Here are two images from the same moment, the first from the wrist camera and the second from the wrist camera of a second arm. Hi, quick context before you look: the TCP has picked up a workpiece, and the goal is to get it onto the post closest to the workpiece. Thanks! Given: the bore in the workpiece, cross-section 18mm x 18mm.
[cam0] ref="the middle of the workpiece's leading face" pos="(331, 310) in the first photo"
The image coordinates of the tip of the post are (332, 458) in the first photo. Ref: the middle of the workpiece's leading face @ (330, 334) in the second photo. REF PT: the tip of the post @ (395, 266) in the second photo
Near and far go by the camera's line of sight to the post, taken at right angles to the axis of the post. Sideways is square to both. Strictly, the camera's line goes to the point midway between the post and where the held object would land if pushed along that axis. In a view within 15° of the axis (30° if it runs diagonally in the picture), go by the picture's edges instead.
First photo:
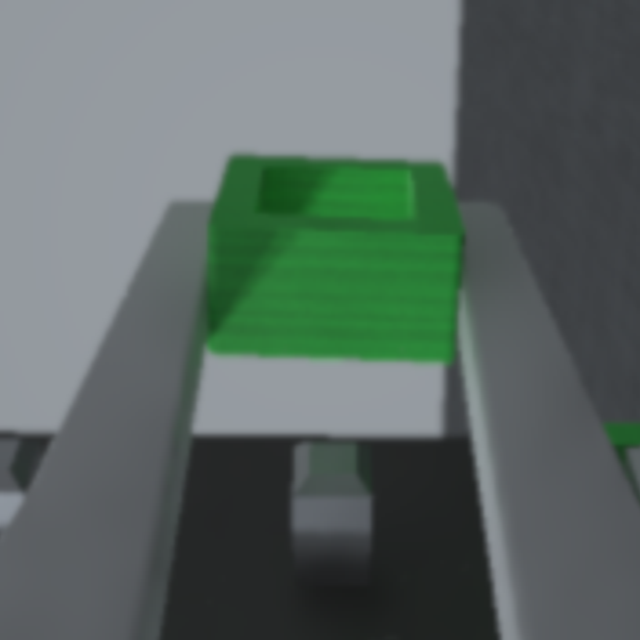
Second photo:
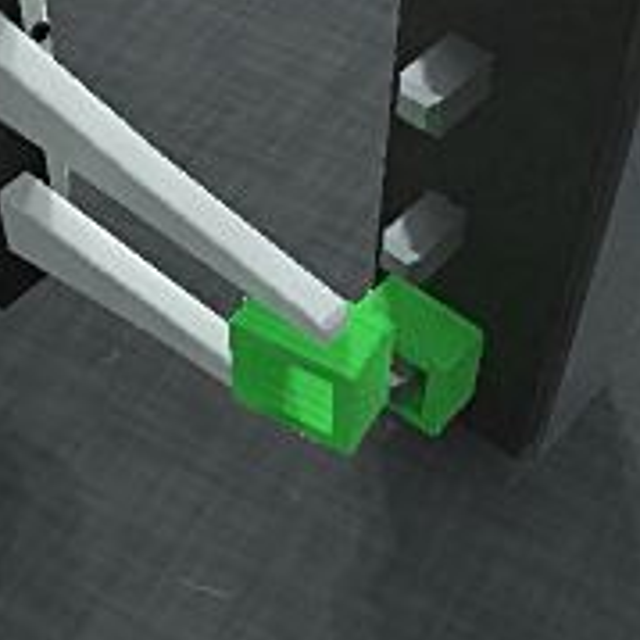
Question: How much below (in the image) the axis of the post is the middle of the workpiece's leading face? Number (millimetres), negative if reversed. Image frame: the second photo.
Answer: +1.0

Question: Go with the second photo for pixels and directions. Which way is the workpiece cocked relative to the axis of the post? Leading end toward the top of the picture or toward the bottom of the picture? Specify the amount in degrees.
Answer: 10 degrees up
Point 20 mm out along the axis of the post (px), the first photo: (334, 332)
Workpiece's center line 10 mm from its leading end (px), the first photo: (335, 232)
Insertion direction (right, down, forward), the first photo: [0.00, 0.86, 0.50]
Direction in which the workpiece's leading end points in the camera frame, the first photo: [-0.03, 0.94, 0.35]
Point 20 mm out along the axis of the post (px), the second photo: (333, 324)
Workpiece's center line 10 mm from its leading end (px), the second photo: (304, 371)
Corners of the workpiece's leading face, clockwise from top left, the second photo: (269, 264), (395, 322), (387, 401), (271, 345)
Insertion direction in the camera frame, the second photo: [0.62, -0.63, 0.46]
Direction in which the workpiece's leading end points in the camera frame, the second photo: [0.48, -0.73, 0.48]
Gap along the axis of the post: 22.4 mm
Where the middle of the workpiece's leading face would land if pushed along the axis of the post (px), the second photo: (399, 268)
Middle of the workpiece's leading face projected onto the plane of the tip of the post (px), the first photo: (330, 452)
